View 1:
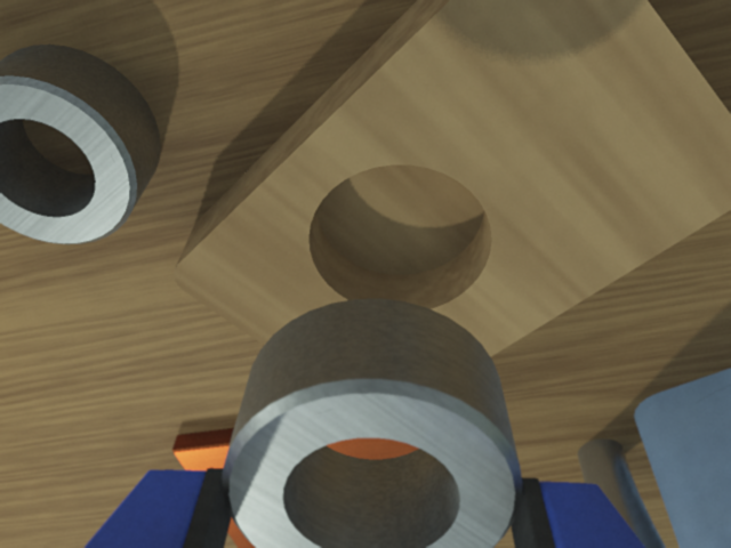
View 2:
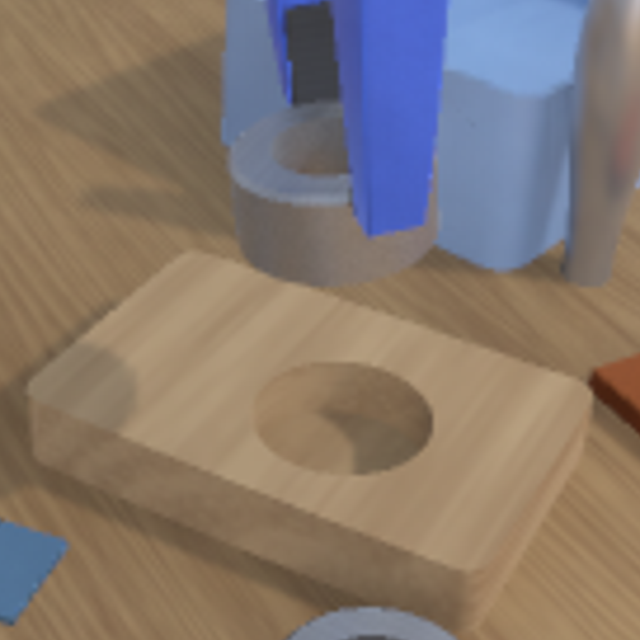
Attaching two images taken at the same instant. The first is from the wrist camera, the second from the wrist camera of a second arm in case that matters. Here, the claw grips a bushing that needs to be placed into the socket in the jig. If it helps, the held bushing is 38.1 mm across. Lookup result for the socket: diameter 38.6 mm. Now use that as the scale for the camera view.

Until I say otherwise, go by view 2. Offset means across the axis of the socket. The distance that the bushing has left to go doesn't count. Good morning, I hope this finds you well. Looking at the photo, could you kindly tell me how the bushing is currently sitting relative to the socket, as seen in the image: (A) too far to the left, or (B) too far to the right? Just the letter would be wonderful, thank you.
A
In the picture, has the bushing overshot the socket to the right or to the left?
It has overshot to the left.
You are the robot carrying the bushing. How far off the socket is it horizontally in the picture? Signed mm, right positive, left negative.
-3.8 mm
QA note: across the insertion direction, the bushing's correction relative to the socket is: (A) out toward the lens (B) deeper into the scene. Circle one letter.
B
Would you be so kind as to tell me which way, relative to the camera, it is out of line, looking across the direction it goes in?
Toward the camera
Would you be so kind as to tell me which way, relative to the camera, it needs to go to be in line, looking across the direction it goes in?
Away from the camera
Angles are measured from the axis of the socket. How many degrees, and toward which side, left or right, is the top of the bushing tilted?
8 degrees, left
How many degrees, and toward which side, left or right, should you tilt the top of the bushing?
8 degrees, right
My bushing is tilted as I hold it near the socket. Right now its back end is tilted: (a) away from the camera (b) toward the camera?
b
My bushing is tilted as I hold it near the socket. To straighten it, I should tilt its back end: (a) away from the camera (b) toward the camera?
a
